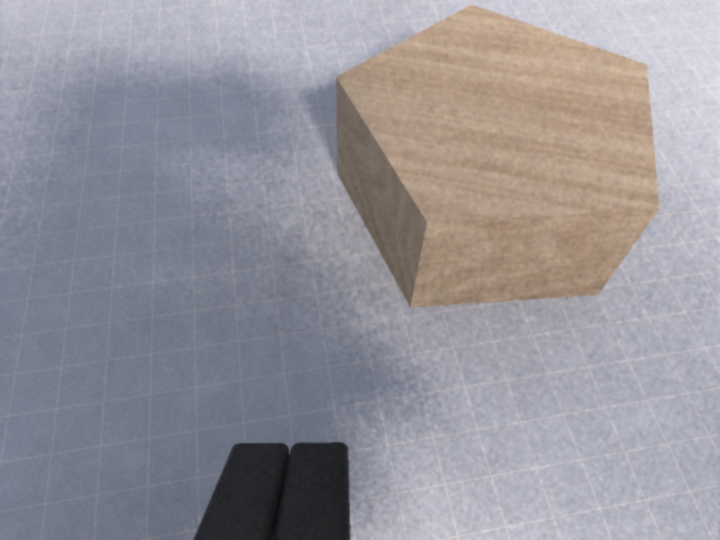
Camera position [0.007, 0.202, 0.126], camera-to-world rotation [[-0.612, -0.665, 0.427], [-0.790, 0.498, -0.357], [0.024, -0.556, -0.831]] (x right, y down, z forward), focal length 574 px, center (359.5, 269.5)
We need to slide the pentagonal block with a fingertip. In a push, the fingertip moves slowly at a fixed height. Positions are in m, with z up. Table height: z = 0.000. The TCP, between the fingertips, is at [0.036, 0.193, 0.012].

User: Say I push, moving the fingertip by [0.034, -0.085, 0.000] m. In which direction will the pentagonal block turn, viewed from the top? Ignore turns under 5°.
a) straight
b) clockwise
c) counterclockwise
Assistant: a

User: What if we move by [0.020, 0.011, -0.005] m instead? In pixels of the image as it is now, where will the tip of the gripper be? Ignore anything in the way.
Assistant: [196, 435]

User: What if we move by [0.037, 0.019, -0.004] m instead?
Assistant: [120, 392]
